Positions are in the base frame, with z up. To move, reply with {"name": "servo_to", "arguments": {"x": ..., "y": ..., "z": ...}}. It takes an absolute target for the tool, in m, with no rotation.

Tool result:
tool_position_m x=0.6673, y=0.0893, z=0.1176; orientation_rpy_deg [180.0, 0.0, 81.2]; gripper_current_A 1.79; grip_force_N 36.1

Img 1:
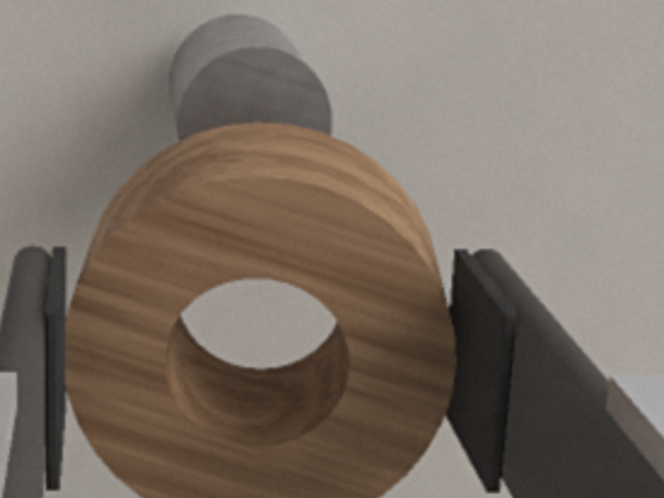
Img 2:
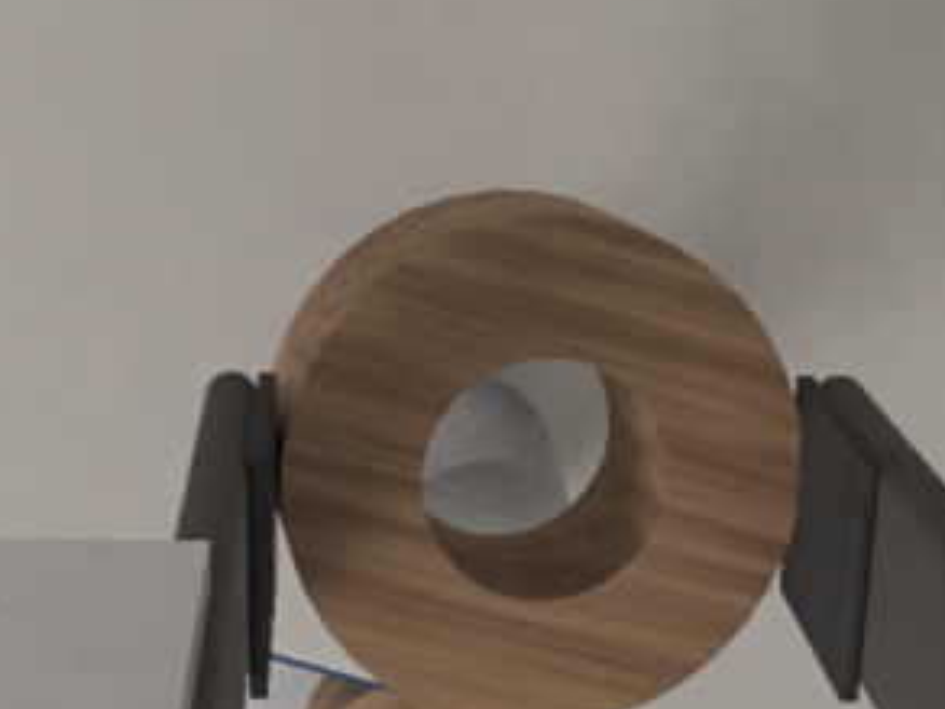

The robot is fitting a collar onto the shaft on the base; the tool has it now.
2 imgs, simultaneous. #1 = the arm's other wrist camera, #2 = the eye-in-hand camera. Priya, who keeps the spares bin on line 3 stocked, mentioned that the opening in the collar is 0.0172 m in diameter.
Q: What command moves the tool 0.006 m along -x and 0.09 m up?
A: {"name": "servo_to", "arguments": {"x": 0.6613, "y": 0.0893, "z": 0.2076}}
